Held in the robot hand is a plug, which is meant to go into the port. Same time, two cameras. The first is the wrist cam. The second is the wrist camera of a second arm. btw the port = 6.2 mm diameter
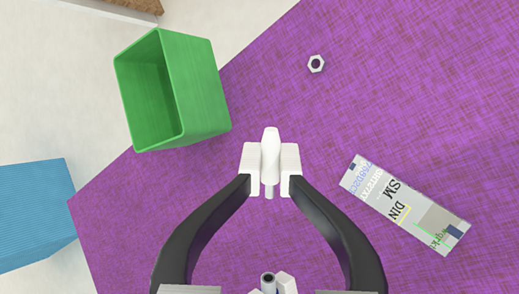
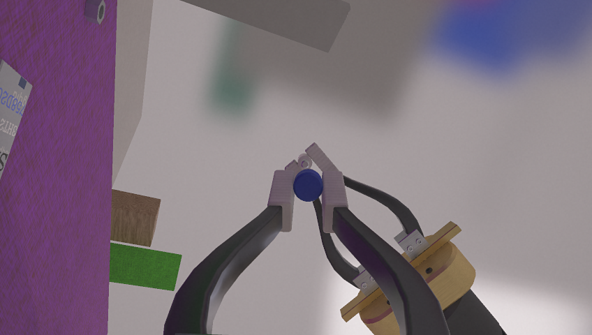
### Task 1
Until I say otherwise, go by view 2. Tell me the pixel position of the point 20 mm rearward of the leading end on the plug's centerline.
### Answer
[304, 161]

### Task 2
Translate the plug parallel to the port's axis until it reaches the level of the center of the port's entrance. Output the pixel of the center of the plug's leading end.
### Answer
[303, 180]

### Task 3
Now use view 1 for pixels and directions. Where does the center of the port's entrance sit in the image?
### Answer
[268, 277]

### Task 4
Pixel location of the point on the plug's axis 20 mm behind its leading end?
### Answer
[270, 166]

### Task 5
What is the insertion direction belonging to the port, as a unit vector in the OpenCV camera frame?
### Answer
[0.04, 0.90, 0.43]

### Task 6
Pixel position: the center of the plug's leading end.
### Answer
[269, 197]

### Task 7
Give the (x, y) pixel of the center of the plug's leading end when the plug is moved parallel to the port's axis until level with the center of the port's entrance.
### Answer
[271, 277]

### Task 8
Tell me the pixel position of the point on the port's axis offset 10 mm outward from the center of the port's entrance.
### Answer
[267, 266]

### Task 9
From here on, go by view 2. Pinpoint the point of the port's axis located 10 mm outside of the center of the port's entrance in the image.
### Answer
[308, 175]

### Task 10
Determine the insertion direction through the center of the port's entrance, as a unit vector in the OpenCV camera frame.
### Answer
[-0.04, 0.13, -0.99]

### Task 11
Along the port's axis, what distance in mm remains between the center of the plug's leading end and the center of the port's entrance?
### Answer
61.3 mm

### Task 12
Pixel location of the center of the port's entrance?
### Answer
[308, 178]

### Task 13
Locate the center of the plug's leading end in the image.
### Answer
[305, 164]

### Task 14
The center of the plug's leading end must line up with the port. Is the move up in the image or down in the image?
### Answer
up
